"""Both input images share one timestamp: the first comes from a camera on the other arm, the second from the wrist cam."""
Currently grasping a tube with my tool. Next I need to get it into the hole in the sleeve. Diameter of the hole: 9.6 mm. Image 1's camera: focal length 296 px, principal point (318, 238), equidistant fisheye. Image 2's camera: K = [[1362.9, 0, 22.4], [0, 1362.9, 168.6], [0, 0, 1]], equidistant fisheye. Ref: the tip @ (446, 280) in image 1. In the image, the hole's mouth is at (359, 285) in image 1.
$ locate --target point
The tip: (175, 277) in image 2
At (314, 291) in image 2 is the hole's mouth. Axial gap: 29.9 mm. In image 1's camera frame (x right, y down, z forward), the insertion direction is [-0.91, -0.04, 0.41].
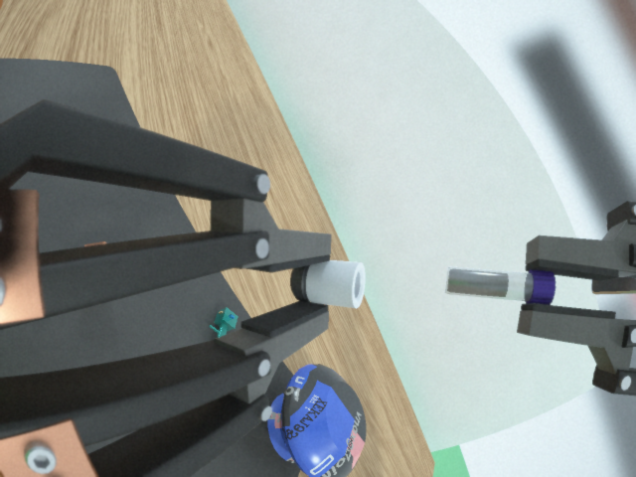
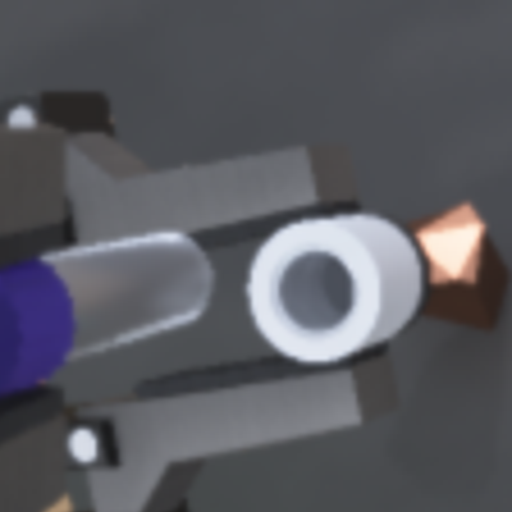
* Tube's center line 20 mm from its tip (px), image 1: (505, 285)
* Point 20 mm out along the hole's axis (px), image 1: (415, 290)
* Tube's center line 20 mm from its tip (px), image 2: (69, 304)
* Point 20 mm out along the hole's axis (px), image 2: (245, 309)
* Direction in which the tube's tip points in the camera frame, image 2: [0.54, -0.04, 0.84]
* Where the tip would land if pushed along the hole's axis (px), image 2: (288, 257)
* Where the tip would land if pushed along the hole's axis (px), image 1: (357, 273)
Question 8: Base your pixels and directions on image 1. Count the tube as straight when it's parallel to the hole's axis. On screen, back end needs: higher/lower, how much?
Higher, 1.9°
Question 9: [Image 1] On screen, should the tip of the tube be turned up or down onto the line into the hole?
down
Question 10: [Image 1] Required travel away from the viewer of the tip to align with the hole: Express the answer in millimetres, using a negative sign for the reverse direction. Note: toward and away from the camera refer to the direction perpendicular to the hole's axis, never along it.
3.1
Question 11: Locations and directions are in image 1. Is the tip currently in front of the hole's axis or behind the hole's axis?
In front
